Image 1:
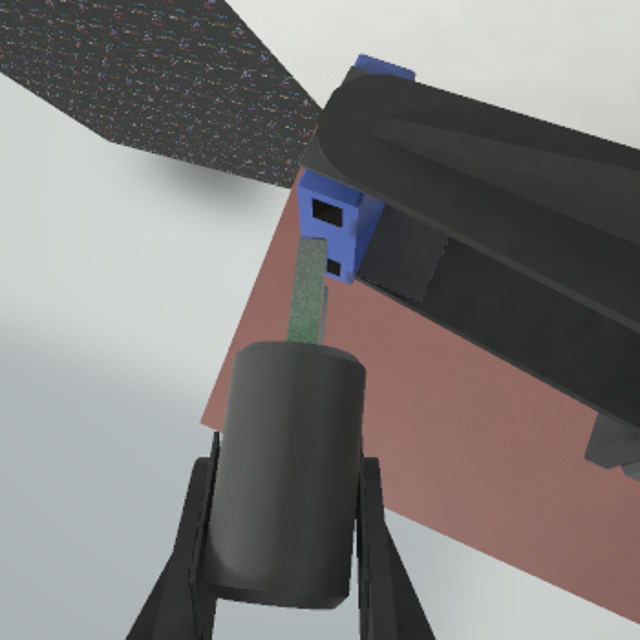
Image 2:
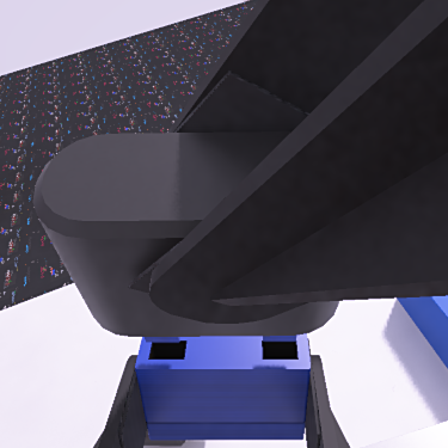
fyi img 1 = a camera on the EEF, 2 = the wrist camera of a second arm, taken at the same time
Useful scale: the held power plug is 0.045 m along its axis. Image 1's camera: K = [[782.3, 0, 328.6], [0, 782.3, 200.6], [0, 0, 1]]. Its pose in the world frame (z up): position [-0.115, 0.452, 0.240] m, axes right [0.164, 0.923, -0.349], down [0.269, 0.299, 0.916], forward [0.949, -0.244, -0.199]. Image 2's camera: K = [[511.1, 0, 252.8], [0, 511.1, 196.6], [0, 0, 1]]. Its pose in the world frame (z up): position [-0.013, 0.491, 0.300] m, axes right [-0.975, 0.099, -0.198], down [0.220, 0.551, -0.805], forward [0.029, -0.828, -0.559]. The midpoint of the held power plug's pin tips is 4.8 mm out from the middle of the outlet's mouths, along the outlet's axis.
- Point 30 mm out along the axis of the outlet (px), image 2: [218, 228]
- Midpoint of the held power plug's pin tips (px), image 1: [315, 268]
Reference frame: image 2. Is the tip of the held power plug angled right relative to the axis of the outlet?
Yes
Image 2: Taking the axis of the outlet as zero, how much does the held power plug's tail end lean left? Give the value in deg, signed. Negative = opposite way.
2
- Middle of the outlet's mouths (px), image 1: [327, 241]
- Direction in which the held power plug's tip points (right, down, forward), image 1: [0.10, -0.91, 0.40]
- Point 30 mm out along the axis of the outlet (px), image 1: [247, 424]
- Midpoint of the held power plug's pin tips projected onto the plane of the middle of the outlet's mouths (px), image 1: [327, 241]
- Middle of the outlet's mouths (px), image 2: [223, 349]
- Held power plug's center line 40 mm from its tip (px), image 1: [284, 551]
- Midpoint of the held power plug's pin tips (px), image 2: [221, 332]
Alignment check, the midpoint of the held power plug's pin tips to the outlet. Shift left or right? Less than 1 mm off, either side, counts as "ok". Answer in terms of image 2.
ok
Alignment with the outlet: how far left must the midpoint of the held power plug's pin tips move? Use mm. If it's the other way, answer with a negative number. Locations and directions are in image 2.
0
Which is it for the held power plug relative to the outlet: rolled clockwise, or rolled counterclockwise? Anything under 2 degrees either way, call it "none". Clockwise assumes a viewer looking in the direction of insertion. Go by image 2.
none
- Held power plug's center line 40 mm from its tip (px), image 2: [202, 200]
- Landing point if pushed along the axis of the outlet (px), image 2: [222, 349]
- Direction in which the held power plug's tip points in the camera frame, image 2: [0.01, 0.64, 0.77]
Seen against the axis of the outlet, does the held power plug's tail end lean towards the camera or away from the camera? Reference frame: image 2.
Towards
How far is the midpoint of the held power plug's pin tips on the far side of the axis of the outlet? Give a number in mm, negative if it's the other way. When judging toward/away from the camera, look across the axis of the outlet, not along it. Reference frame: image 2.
0
